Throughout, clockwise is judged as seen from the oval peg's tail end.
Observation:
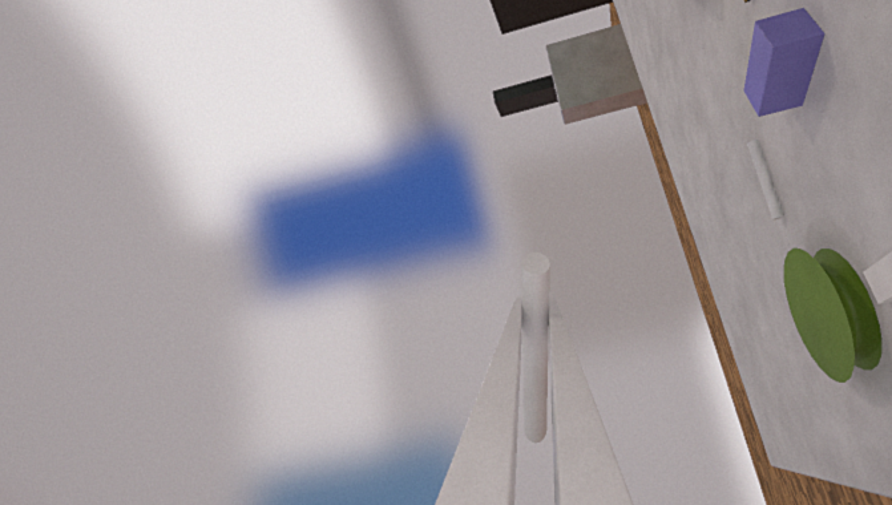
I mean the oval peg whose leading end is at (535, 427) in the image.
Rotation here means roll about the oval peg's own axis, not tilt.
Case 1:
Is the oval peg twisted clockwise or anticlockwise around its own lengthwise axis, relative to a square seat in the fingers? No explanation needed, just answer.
Anticlockwise
